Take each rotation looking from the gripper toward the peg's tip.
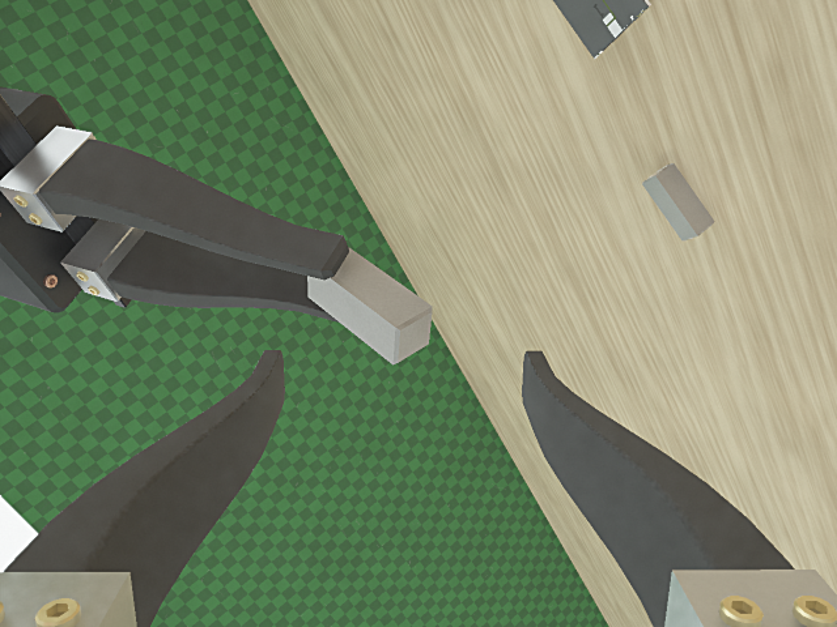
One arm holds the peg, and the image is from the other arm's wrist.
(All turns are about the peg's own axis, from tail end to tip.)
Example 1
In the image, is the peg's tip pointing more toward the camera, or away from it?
Toward

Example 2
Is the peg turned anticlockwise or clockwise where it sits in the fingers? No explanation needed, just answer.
Anticlockwise
